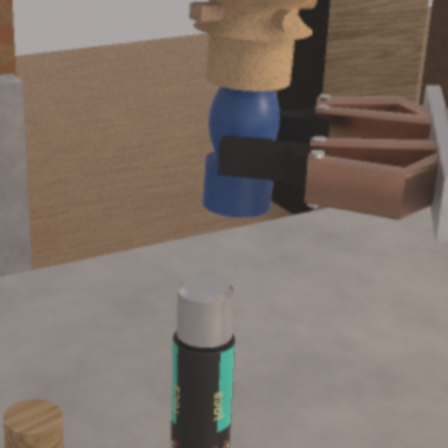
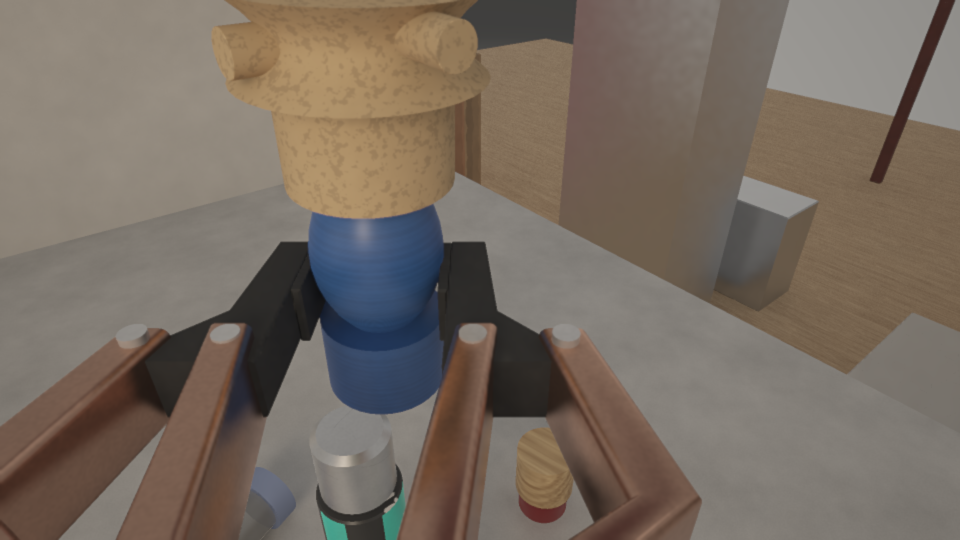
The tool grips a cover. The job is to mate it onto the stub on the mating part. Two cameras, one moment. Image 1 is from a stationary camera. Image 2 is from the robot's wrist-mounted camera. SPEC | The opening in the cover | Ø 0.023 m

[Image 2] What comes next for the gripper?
Swing the cover's back end 2.5° further from the camera, pivoting on its bottom. Move the cover 12 mm to the left and 12 mm further from the camera. Then push it straight on.
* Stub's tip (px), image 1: (205,285)
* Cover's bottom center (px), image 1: (235,205)
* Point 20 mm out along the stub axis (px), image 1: (207,239)
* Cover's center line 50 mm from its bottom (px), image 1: (247,81)
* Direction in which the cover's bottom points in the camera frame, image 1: [-0.04, 0.91, 0.42]
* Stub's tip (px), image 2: (349,429)
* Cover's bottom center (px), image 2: (387,371)
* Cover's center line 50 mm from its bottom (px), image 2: (371,180)
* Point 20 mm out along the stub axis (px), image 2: (340,375)
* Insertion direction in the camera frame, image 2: [0.00, 0.84, 0.54]
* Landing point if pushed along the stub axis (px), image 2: (397,454)
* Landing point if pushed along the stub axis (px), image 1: (232,271)

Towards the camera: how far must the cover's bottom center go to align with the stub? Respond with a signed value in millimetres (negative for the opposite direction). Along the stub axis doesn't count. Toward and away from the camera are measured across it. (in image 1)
13
